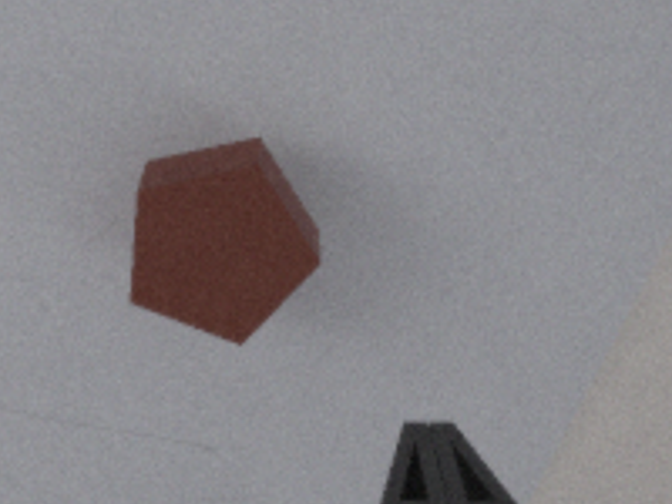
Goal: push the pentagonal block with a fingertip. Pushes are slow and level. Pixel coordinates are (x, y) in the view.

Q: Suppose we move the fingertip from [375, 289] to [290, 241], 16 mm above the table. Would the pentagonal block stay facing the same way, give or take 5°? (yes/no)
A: no
